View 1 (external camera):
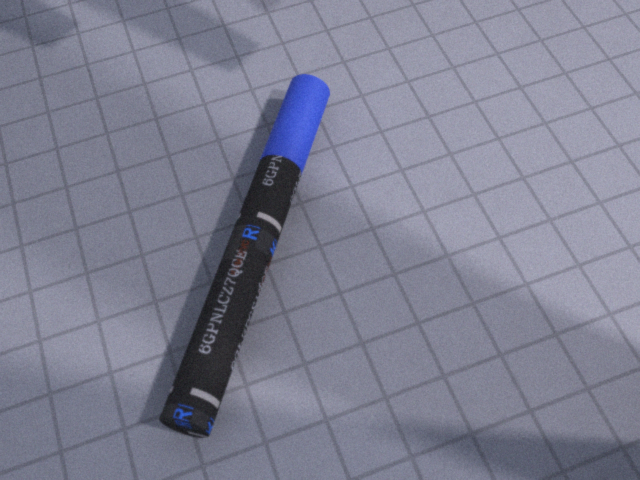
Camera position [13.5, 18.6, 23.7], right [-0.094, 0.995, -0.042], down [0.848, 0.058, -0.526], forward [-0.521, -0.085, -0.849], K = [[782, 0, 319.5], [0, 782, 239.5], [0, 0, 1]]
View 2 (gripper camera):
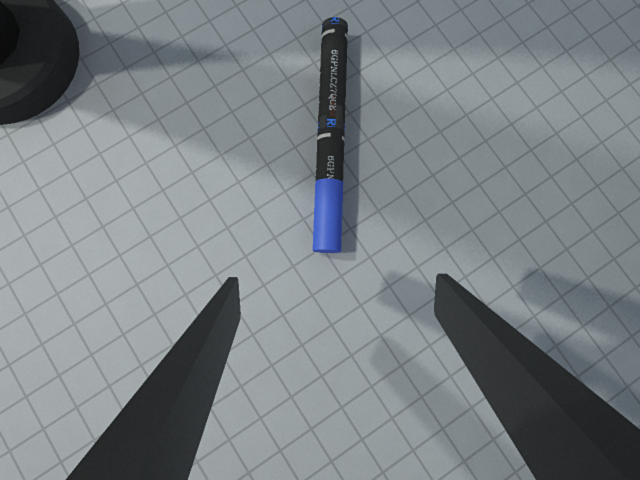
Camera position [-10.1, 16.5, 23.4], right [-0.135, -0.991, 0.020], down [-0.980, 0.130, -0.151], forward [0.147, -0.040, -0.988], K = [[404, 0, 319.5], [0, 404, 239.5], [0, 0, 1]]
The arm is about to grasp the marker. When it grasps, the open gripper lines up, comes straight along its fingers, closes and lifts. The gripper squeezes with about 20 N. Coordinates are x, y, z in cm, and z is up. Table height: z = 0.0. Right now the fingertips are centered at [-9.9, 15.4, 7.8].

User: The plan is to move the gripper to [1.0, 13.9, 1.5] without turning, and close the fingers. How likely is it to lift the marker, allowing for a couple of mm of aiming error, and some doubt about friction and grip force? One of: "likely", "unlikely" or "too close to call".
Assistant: too close to call
